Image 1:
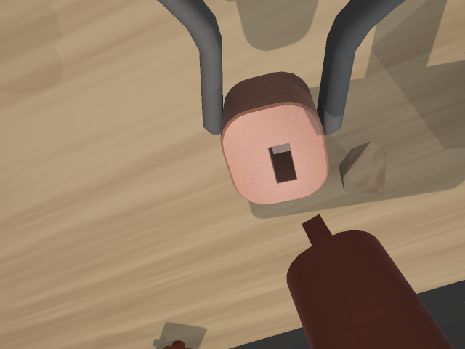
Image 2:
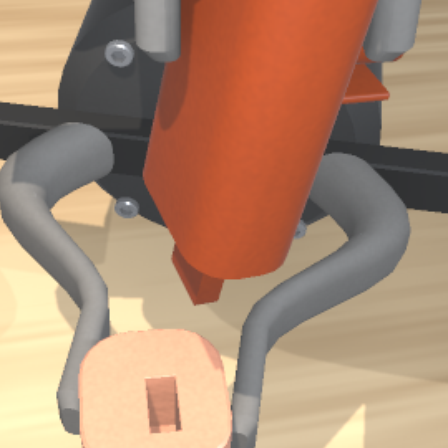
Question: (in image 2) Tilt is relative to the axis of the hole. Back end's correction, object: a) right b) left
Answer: b

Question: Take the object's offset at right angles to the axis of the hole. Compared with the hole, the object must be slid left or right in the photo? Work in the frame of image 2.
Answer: Left

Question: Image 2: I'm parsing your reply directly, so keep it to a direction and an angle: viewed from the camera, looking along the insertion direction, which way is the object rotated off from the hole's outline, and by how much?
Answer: counterclockwise 16°

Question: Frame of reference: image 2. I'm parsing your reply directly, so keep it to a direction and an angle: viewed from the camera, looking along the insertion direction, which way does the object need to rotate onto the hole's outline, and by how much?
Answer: clockwise 16°

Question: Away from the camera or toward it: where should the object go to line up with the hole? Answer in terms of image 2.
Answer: Toward it

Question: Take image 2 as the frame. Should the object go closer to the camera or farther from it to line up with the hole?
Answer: Closer

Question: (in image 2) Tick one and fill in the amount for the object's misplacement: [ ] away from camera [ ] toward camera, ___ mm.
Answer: Away from camera, 1 mm
